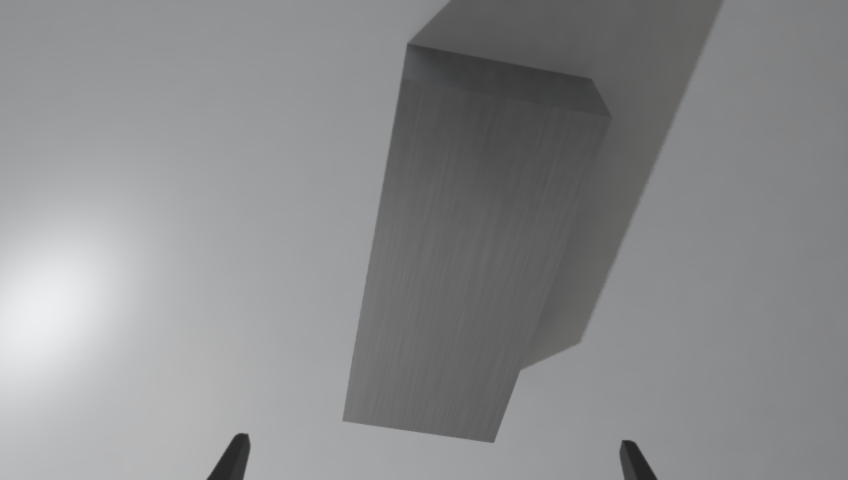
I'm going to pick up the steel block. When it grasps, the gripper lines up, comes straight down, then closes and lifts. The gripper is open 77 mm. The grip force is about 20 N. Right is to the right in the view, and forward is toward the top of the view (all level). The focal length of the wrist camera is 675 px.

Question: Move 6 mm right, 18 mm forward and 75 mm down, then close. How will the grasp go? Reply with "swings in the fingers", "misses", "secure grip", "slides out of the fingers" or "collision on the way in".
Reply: swings in the fingers

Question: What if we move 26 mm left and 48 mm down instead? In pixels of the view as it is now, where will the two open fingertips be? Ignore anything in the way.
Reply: (197, 294) and (484, 298)

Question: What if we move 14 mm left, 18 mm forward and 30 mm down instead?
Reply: (208, 284) and (541, 288)
